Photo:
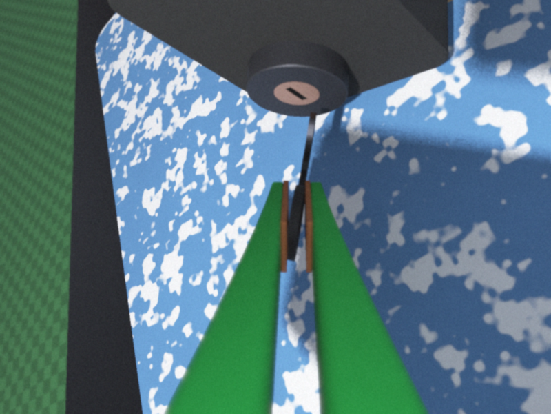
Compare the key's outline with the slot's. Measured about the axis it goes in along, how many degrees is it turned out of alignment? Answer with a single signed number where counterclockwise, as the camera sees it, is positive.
-40 degrees
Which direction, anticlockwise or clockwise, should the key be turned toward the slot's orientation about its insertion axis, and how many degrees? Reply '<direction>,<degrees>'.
anticlockwise,40
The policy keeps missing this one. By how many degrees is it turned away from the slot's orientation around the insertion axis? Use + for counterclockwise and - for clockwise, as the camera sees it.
-40°
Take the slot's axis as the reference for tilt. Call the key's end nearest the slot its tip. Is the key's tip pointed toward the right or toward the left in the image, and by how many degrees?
Toward the right, 5°
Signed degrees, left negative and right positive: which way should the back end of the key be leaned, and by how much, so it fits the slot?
+5°
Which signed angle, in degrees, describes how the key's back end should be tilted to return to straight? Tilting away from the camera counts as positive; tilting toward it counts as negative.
-4°
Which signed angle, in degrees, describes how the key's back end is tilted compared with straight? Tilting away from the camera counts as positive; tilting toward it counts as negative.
+4°
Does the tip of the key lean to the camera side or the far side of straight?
It leans to the camera side, by 4°.
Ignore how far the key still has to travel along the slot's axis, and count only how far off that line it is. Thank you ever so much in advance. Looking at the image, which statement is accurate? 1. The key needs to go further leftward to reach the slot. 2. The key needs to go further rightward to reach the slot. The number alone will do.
1
